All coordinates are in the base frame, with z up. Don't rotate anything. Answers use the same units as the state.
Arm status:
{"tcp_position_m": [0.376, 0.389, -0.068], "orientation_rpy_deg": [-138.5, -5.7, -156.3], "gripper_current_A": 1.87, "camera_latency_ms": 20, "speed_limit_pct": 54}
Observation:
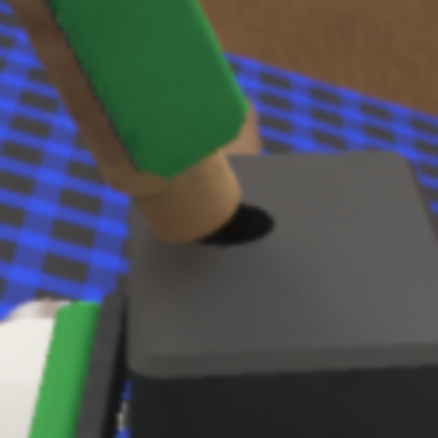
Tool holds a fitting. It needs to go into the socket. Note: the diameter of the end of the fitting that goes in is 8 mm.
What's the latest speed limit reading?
54%
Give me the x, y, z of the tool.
[0.376, 0.389, -0.068]
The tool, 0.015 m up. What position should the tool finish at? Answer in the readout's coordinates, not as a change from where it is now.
[0.376, 0.389, -0.053]
